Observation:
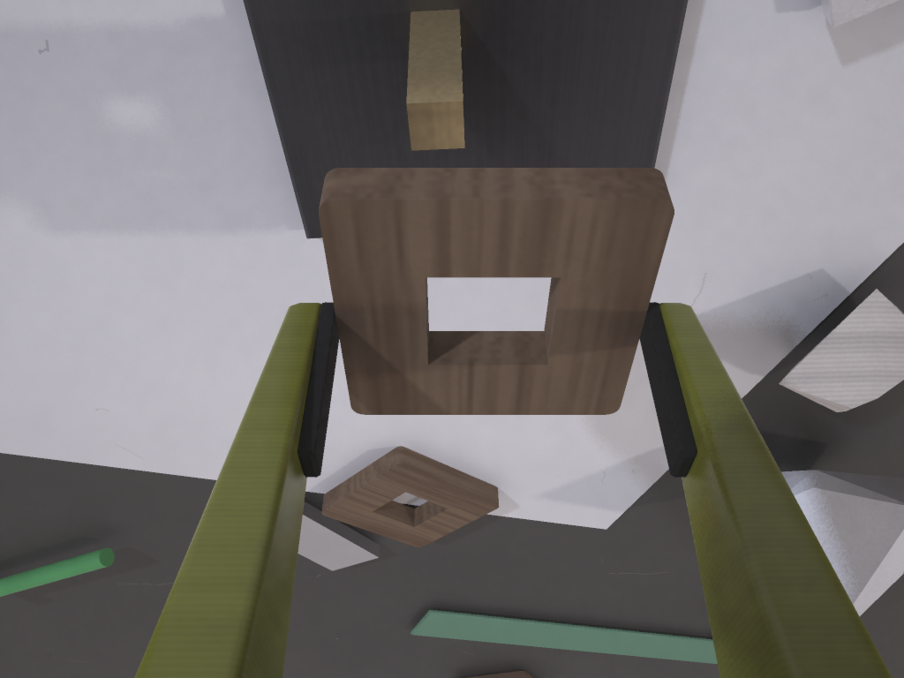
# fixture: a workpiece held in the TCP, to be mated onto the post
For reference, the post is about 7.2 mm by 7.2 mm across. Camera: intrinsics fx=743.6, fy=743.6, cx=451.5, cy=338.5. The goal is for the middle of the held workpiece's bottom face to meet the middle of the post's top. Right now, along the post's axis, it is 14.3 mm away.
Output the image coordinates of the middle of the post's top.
(436, 126)
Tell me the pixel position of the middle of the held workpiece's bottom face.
(488, 289)
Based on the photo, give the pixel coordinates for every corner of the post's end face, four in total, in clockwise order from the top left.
(406, 103), (462, 100), (464, 148), (411, 150)
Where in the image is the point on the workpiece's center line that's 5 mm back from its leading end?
(489, 316)
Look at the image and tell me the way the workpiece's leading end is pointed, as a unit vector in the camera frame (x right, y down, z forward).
[0.00, -0.74, 0.67]
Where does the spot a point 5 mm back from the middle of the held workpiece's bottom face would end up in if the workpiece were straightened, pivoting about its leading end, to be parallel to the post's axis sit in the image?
(490, 317)
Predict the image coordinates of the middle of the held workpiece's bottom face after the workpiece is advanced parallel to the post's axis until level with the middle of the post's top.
(484, 218)
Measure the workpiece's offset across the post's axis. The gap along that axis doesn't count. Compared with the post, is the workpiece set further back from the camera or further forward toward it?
Further back
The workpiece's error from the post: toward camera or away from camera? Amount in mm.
Away from camera, 16 mm.
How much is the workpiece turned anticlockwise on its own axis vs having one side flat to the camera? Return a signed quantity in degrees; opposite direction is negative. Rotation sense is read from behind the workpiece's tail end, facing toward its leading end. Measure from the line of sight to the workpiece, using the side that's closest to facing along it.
-4
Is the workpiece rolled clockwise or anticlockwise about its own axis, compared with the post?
Clockwise
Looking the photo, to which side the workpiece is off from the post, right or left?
Right
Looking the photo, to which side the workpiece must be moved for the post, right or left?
Left
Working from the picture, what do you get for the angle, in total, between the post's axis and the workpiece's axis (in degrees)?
2°
